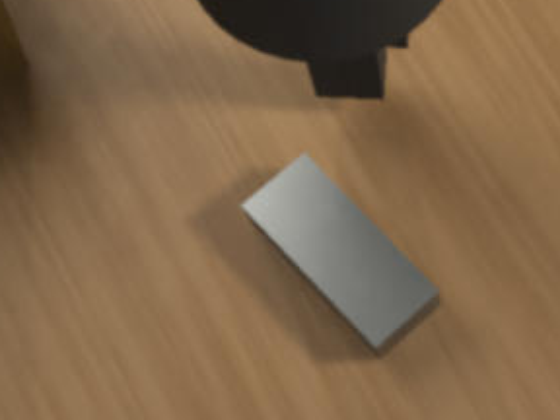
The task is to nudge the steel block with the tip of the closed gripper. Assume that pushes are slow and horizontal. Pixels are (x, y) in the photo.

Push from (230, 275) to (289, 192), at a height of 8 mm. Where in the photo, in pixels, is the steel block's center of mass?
(342, 256)

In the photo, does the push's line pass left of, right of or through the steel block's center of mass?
Left of it

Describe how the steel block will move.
It slides, and turns clockwise by about 40° (seen from above).
